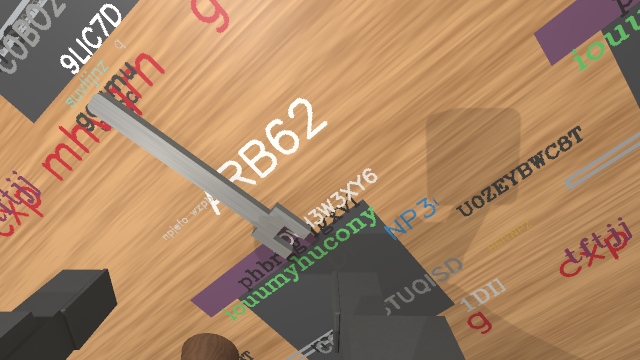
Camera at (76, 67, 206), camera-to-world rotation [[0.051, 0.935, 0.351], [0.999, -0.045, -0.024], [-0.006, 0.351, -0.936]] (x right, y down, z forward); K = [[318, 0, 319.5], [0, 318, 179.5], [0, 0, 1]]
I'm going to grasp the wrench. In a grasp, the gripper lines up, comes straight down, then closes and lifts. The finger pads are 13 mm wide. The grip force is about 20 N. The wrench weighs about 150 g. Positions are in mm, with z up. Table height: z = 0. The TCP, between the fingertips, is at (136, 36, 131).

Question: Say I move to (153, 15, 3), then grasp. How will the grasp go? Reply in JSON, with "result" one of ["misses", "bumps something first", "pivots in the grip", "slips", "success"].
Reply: {"result": "bumps something first"}

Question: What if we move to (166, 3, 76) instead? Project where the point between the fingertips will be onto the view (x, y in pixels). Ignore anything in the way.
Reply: (198, 263)

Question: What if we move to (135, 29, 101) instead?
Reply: (226, 233)
